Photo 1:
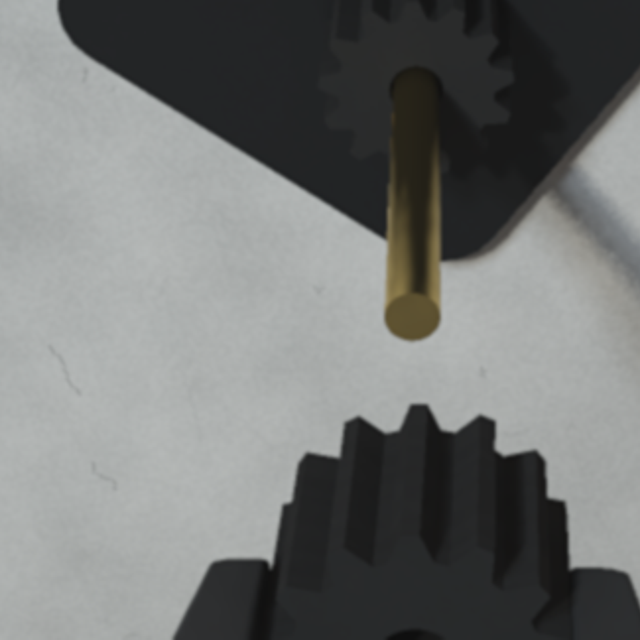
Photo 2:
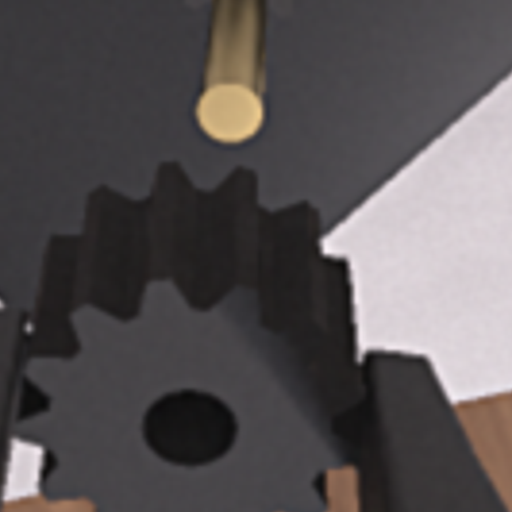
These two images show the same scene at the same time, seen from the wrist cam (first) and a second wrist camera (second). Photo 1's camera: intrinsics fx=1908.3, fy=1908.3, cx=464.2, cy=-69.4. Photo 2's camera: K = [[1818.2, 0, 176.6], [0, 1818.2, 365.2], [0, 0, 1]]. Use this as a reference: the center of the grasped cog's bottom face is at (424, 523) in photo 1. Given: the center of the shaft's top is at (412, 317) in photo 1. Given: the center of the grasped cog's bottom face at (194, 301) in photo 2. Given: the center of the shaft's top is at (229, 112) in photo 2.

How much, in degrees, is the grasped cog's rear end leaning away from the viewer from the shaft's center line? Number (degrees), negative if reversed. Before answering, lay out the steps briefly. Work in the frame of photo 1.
Leading end at (424, 523)
10 mm back along its center line: (419, 603)
If it were straight, that would be at (424, 605)
The difference has a component of 1.3 px toward the viewer
At about 9.53 px/mm, that's 1.3 / 9.53 = 0.1 mm
Its rear end leans asin(0.1 / 10) = 1° that way, so its leading end points away from the viewer
=> -1

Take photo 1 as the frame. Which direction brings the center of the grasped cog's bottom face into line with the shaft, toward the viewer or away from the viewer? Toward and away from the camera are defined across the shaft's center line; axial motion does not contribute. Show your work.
Photo 1: leading end at (424, 523), shaft at (412, 317)
Photo 2: leading end at (194, 301), shaft at (229, 112)
Let g be the gap along the axis, d the offset away from photo 1's camera, and s the offset to the right in photo 1
s ≈ 1.4 mm
In photo 1 it looks 17.6 mm out along the axis: 0.56 g + 0.83 d - 0.01 s = 17.6
In photo 2 it looks 14.8 mm out along the axis: 0.44 g - 0.9 d - 0.05 s = 14.8
Solving: g = 32.4 mm, d = -0.7 mm
=> Away

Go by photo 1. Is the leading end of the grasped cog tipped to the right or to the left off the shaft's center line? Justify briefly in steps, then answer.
Leading end at (424, 523)
10 mm back along its center line: (419, 603)
If it were straight, that would be at (424, 605)
The difference has a component of 4.4 px to the left
At about 12.13 px/mm, that's 4.4 / 12.13 = 0.4 mm
Its rear end leans asin(0.4 / 10) = 2° that way, so its leading end points to the right
=> Right

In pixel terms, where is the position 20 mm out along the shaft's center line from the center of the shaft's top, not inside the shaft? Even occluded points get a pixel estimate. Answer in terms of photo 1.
(410, 440)

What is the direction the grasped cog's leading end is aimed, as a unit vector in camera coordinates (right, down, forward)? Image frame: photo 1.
[0.02, -0.37, 0.93]

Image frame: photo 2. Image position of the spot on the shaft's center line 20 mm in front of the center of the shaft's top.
(220, 216)

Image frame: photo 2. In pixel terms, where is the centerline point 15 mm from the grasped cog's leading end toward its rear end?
(190, 413)

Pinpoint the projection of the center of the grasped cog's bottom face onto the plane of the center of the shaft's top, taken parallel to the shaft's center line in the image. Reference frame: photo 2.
(214, 118)

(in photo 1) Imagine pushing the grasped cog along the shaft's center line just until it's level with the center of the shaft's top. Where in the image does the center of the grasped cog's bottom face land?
(425, 310)
